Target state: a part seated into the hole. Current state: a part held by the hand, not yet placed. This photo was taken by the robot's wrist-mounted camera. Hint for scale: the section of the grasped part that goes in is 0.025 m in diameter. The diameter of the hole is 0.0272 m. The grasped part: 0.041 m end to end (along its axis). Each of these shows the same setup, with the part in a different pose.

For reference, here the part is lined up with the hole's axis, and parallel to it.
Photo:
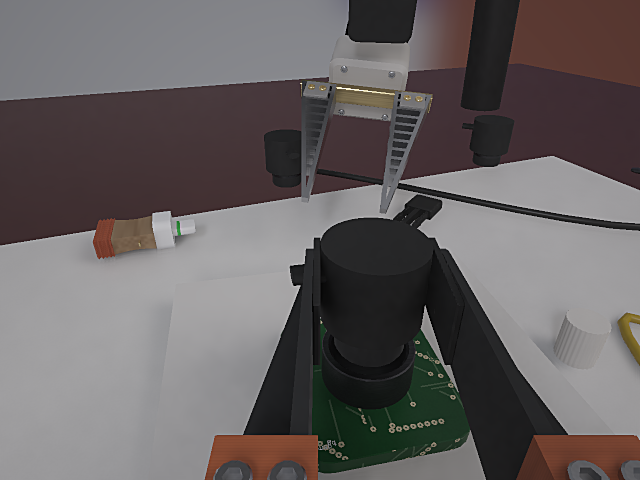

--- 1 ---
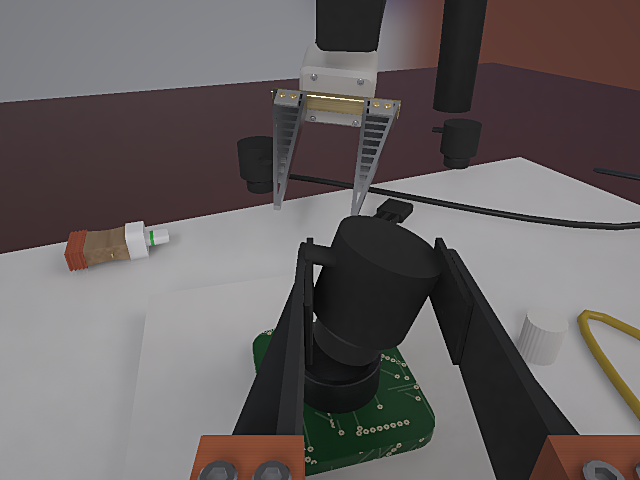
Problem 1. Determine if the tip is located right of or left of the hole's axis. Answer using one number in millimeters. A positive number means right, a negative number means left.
3.2
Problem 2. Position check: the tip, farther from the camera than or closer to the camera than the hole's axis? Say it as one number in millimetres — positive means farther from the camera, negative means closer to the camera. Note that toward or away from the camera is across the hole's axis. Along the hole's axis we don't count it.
-3.5
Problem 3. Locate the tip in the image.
[345, 340]
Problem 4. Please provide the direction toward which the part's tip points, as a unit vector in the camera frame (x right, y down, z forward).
[-0.32, 0.83, 0.45]

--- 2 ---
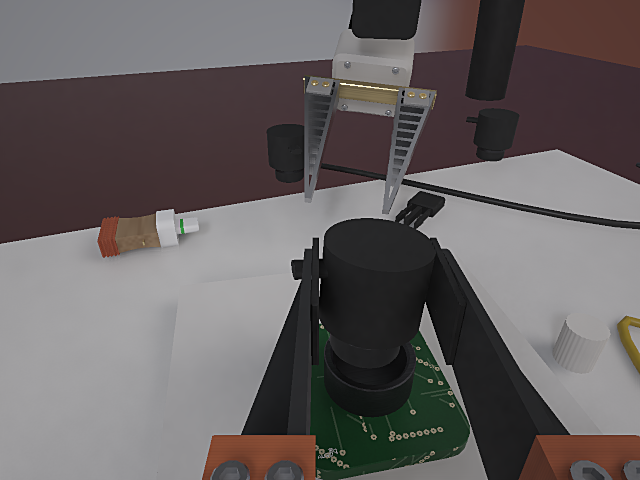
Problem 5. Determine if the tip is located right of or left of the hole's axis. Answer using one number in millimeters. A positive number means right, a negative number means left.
-2.3
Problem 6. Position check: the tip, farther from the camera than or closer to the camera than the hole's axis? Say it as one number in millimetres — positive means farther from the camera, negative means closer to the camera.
-1.9
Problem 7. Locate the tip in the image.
[364, 343]
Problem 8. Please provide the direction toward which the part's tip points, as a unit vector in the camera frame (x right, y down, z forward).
[-0.07, 0.88, 0.47]

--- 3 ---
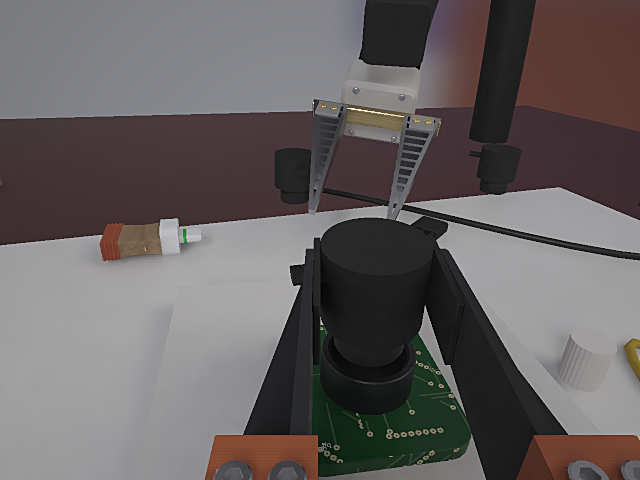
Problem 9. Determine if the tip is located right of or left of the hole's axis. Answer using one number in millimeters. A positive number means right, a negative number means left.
-0.3
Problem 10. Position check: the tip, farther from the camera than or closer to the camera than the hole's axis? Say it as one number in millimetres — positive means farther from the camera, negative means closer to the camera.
2.2
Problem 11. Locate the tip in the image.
[368, 342]
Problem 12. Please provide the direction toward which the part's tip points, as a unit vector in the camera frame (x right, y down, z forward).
[0.00, 0.86, 0.51]

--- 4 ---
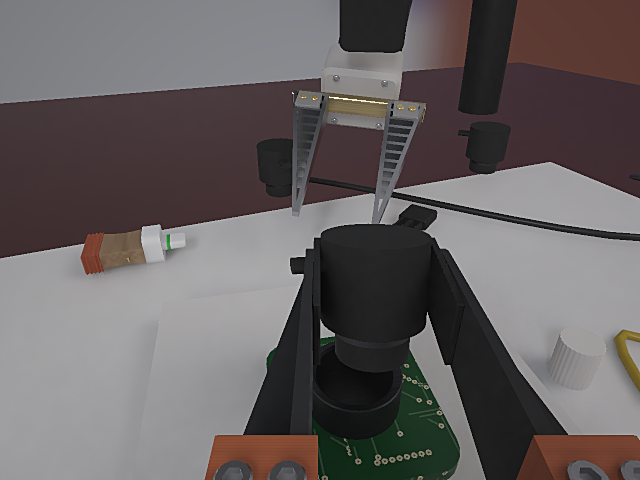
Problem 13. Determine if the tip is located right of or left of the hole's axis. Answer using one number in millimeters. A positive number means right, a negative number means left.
5.5
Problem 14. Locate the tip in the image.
[371, 353]
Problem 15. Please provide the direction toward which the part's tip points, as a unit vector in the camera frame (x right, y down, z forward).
[0.00, 0.97, 0.24]

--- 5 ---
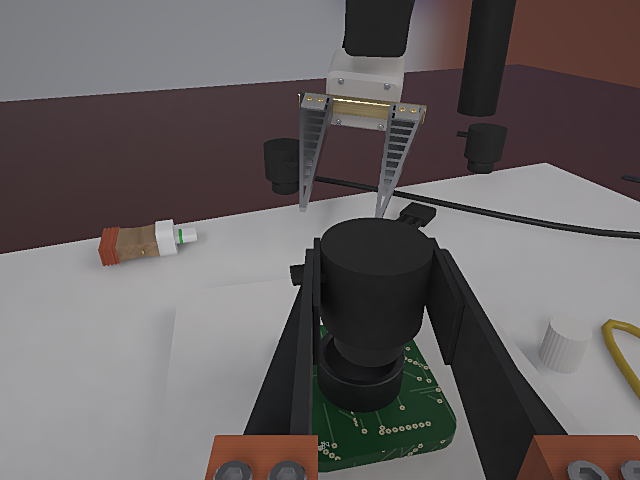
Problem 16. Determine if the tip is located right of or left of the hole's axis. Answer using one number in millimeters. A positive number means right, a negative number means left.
2.7
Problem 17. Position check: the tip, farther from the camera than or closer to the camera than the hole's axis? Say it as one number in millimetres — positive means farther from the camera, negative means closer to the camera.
-5.7
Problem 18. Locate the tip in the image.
[368, 342]
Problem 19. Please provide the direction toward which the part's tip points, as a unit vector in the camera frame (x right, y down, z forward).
[0.00, 0.86, 0.51]

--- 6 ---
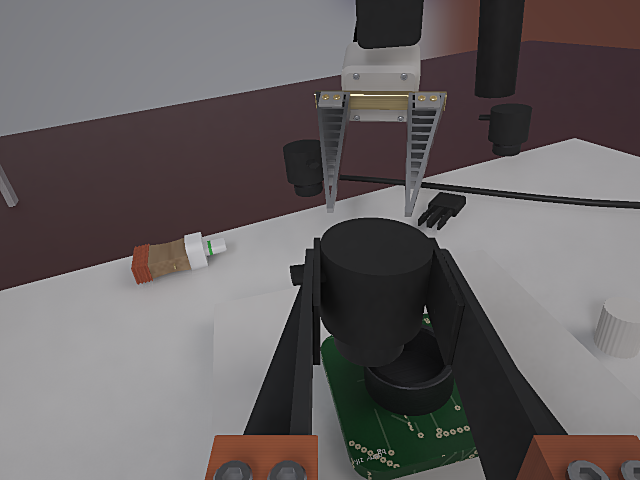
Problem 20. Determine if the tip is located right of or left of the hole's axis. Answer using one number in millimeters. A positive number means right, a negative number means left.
-14.1
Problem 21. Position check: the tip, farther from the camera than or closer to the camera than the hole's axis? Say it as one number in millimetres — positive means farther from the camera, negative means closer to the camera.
-2.9
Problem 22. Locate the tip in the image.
[368, 342]
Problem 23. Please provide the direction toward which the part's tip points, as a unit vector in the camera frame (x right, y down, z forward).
[0.00, 0.86, 0.51]

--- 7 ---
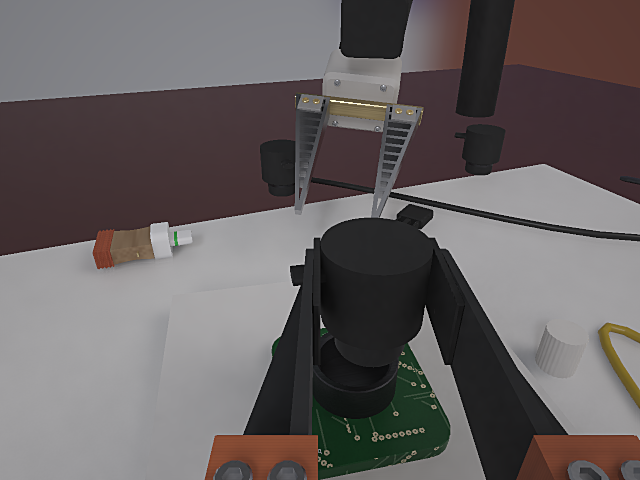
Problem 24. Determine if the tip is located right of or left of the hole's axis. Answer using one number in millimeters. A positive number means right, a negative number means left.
5.2
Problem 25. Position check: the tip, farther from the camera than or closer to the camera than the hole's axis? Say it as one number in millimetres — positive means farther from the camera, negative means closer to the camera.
-3.2
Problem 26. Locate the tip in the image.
[369, 342]
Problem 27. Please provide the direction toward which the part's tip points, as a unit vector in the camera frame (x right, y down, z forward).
[0.00, 0.86, 0.51]
